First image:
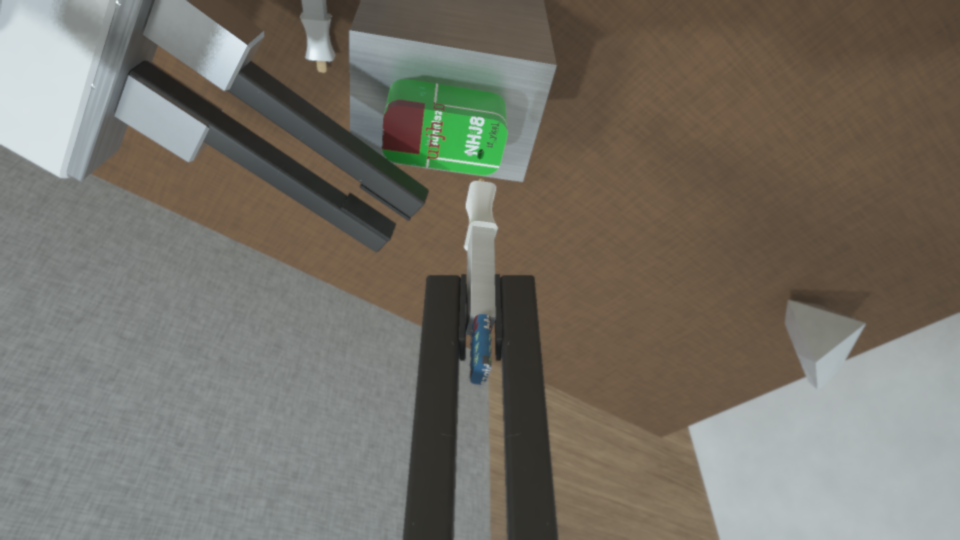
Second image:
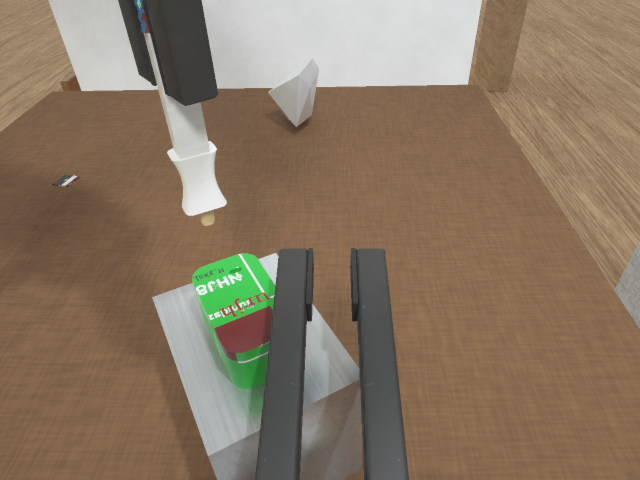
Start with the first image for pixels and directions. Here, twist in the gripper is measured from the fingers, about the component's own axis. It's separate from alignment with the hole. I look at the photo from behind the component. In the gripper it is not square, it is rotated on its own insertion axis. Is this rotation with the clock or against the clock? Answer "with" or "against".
with

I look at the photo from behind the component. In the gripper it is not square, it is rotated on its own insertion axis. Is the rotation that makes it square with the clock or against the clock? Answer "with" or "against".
against

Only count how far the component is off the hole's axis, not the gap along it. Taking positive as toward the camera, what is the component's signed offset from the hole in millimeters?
+5.9 mm
